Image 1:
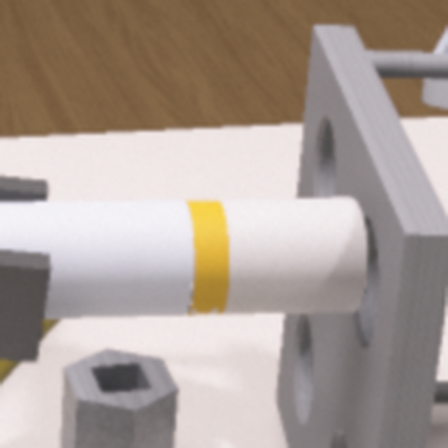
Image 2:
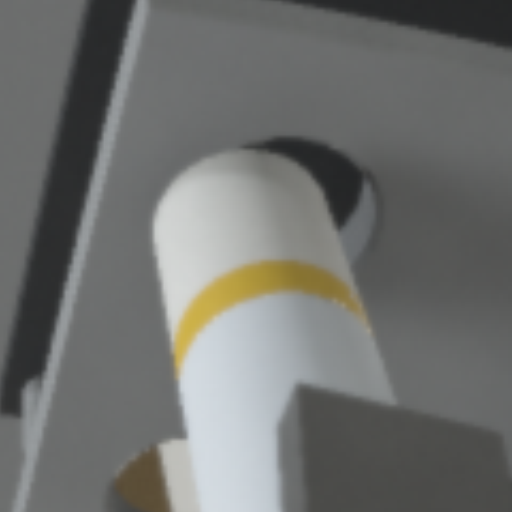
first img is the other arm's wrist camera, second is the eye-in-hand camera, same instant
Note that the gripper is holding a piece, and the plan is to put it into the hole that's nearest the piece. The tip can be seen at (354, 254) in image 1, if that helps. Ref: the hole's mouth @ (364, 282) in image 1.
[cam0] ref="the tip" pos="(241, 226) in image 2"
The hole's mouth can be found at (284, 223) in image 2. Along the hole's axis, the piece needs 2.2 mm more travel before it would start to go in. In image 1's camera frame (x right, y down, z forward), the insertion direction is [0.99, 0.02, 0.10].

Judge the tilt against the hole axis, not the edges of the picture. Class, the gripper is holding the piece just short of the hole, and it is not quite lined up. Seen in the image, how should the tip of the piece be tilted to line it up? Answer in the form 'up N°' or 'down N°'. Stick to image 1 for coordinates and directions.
down 2°

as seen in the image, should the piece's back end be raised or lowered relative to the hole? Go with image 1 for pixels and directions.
it should be raised.

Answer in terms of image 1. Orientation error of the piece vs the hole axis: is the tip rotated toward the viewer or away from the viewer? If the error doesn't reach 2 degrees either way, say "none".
Away

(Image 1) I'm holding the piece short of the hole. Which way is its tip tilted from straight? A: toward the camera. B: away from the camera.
B

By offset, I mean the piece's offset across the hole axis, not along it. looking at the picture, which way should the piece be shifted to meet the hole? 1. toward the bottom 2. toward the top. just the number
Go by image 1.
1

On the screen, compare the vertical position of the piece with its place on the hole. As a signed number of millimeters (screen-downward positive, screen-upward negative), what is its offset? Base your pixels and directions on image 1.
-4.4 mm

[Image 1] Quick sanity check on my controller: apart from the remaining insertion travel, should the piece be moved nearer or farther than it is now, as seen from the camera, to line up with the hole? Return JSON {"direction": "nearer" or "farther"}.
{"direction": "farther"}

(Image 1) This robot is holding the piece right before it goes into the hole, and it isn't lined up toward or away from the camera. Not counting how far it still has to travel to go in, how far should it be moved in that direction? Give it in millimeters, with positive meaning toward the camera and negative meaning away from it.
-2.5 mm
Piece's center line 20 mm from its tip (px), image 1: (232, 257)
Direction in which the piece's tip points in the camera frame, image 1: [0.99, -0.01, 0.16]
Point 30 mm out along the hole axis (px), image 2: (325, 402)
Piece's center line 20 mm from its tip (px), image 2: (268, 331)
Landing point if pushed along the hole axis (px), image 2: (238, 214)
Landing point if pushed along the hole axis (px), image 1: (368, 255)
